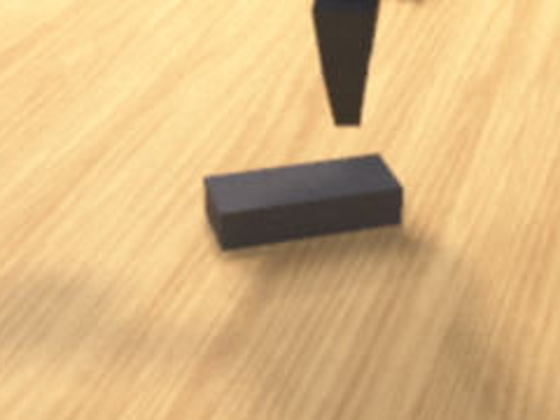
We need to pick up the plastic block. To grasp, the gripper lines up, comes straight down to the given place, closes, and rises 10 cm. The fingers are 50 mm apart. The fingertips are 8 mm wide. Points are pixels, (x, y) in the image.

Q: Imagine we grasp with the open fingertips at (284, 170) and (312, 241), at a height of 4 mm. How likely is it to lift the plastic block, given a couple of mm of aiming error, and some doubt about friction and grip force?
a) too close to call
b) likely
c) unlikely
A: b
